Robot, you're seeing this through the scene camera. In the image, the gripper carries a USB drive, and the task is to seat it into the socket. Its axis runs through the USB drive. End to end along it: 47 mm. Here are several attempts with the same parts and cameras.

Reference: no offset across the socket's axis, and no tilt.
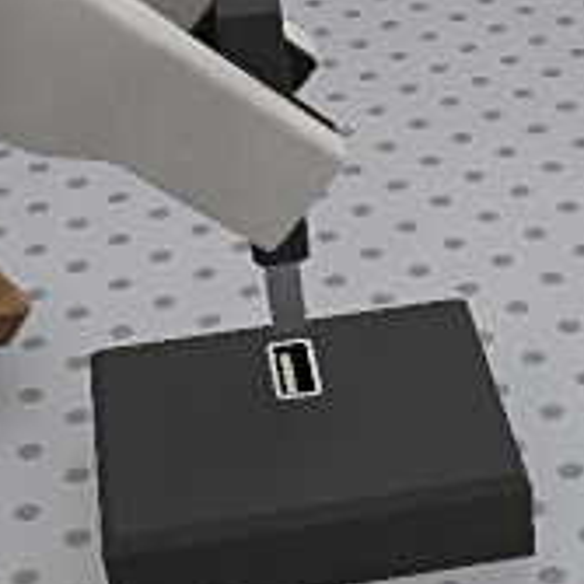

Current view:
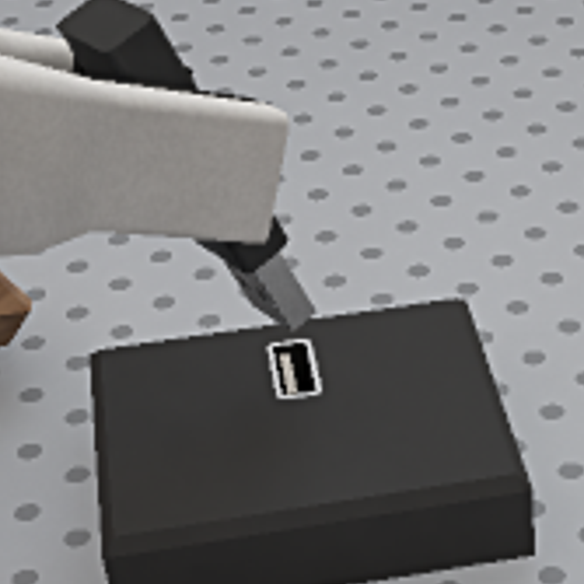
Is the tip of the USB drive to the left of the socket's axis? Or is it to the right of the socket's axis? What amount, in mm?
Left, 0.3 mm

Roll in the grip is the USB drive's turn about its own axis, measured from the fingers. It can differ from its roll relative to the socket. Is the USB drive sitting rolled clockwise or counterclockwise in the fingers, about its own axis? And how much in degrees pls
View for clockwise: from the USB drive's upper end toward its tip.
0 degrees

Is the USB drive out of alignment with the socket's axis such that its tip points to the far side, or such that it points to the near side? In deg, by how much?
Far side, 1 degree
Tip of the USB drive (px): [284, 309]

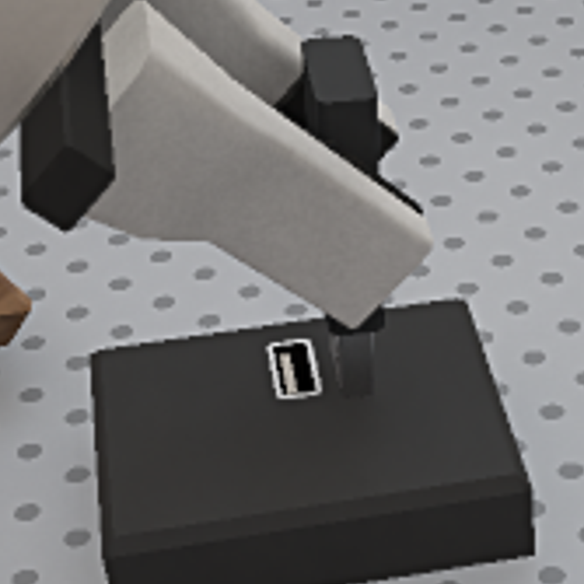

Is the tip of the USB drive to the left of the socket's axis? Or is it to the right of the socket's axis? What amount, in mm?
Right, 8.1 mm

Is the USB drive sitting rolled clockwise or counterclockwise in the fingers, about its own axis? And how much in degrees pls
0 degrees

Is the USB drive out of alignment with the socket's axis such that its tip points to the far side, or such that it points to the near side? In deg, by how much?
Far side, 2 degrees
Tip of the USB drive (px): [352, 371]

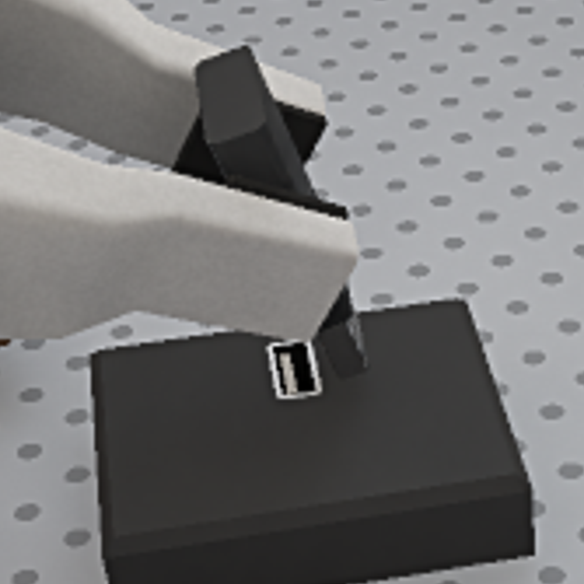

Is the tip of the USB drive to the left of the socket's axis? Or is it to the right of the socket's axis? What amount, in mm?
Right, 8.0 mm

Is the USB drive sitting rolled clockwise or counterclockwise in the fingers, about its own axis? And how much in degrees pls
0 degrees

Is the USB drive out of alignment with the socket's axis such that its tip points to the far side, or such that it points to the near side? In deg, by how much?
Far side, 11 degrees
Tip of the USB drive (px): [348, 346]

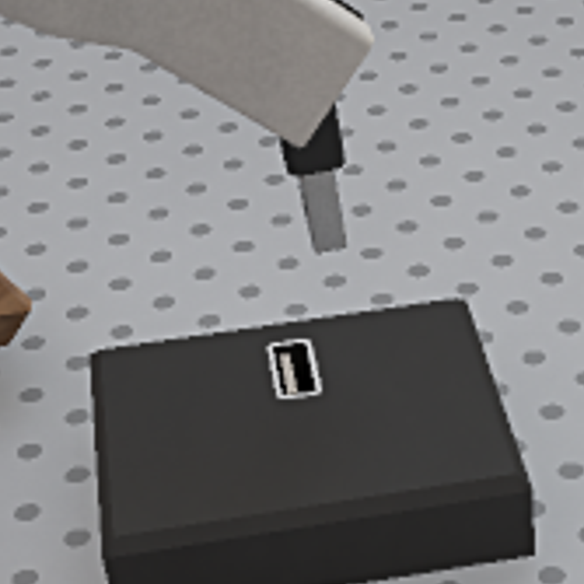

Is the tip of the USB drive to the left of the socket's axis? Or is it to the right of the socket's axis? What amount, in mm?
Right, 6.7 mm

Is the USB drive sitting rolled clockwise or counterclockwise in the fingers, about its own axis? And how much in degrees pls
0 degrees

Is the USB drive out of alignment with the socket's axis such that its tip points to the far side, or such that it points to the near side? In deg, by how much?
Near side, 5 degrees
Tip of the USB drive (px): [326, 231]

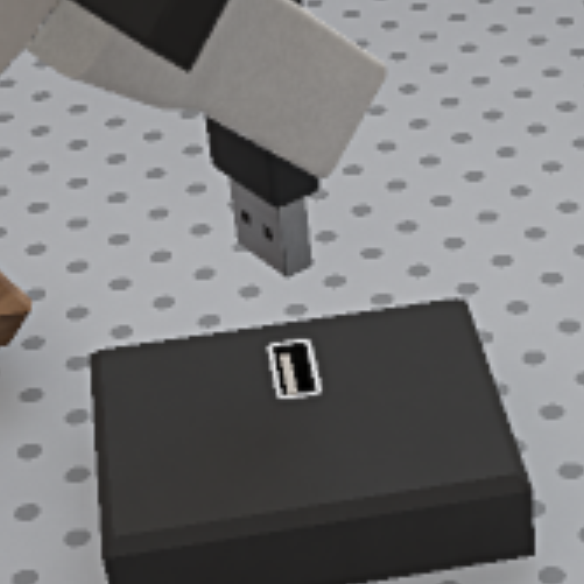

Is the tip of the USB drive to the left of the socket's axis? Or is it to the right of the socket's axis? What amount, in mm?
Left, 0.6 mm

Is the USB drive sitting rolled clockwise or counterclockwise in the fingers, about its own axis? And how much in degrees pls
0 degrees

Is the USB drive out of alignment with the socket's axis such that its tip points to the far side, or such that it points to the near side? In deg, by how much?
0 degrees
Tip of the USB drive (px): [274, 255]

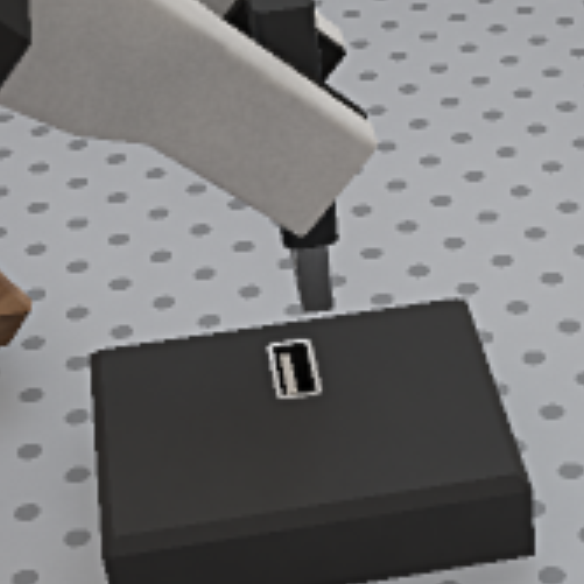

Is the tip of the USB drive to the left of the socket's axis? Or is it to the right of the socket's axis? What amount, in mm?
Right, 4.1 mm

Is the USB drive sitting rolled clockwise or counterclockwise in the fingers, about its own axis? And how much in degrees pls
0 degrees

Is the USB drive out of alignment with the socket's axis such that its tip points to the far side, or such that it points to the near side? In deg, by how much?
Far side, 3 degrees
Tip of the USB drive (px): [313, 288]

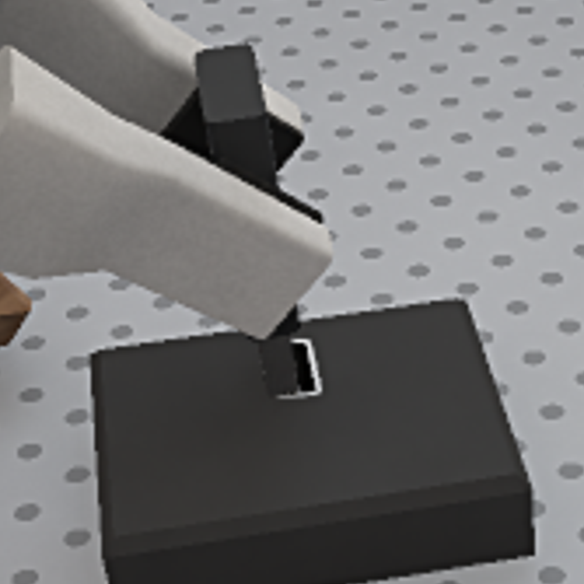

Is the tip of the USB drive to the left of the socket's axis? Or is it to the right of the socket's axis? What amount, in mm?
Left, 2.2 mm

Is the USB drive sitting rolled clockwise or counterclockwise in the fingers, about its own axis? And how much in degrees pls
0 degrees

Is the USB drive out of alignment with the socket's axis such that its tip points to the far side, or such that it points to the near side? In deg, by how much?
Far side, 6 degrees
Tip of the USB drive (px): [278, 367]
